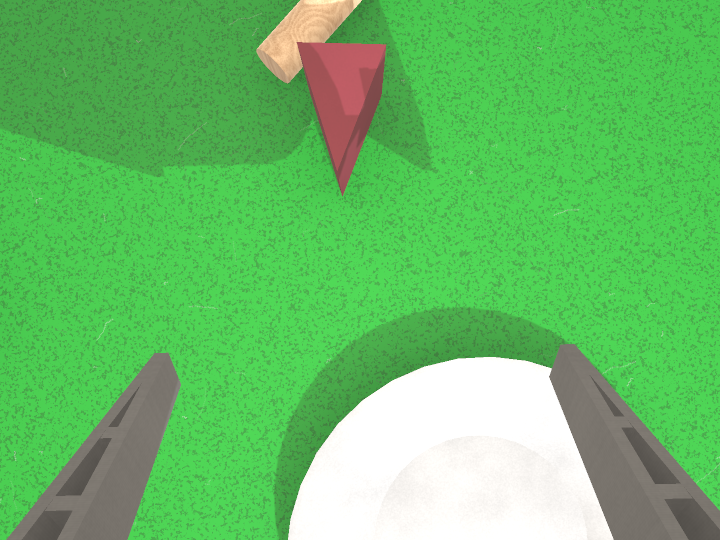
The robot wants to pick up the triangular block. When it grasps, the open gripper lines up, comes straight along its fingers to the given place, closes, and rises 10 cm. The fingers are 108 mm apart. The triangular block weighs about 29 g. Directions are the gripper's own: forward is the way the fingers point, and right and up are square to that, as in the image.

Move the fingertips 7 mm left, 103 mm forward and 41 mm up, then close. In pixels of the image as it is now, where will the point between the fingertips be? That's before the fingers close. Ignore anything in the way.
[342, 107]

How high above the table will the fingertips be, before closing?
18 mm

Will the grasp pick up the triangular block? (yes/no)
yes

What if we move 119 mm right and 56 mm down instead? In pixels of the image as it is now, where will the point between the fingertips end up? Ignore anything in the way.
[699, 463]

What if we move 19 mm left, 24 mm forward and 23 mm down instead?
[310, 359]

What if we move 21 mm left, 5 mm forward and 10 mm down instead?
[296, 374]
